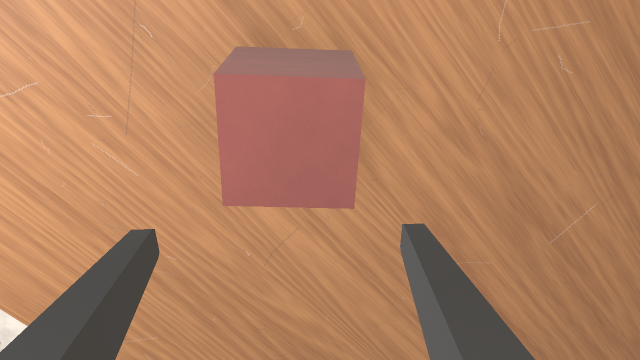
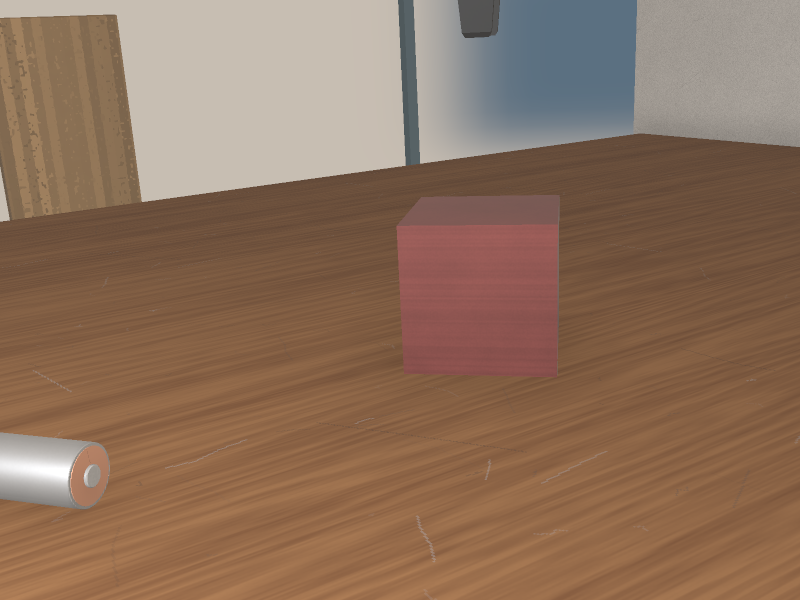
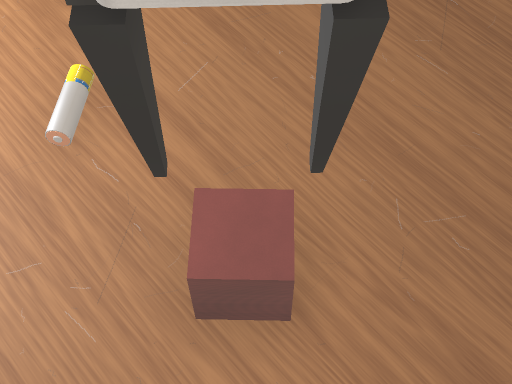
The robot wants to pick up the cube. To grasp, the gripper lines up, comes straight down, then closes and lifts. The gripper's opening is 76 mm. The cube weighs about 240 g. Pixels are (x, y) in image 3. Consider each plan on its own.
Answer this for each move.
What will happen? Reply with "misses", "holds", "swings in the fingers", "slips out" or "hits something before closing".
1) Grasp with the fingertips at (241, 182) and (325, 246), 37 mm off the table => slips out
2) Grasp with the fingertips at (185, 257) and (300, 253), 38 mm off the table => holds
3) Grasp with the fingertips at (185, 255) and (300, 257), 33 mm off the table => holds
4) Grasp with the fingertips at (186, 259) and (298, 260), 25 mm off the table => holds
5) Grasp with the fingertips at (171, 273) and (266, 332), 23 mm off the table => slips out
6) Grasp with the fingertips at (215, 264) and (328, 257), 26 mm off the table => hits something before closing
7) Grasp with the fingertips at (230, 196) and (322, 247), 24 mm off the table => slips out
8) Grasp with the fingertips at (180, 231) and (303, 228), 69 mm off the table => misses
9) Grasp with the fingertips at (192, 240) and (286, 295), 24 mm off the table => hits something before closing
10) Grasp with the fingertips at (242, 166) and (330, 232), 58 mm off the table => slips out
